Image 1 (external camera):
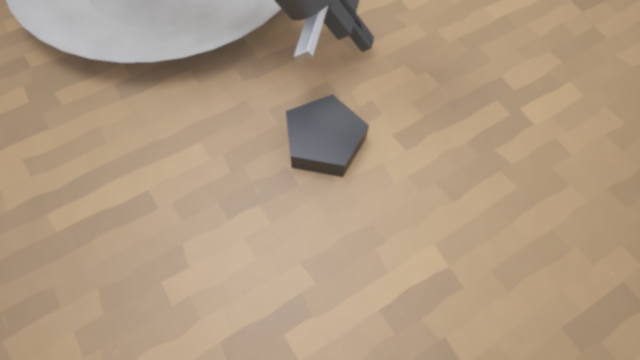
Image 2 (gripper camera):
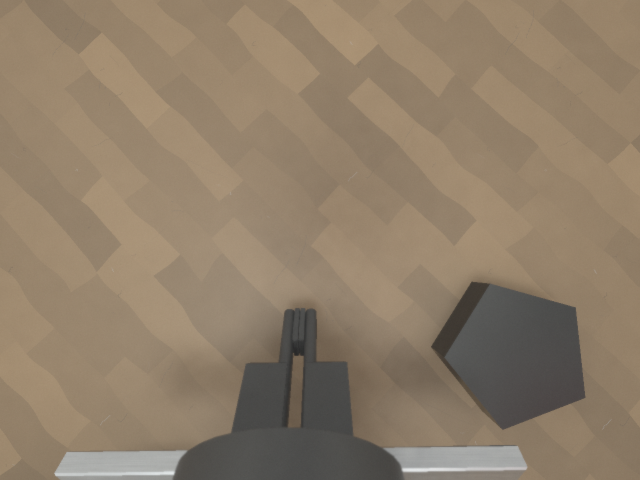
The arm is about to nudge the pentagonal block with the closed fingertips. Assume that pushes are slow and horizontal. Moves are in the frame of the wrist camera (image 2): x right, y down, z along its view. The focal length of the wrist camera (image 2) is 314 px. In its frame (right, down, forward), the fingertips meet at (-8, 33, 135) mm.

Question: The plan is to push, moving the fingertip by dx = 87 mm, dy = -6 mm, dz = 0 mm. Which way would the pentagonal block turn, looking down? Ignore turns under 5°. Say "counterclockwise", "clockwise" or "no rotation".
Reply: clockwise

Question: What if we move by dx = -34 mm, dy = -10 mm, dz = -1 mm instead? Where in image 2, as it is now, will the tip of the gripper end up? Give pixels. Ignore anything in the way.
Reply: (221, 292)

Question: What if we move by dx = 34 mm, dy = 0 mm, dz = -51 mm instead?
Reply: (417, 362)
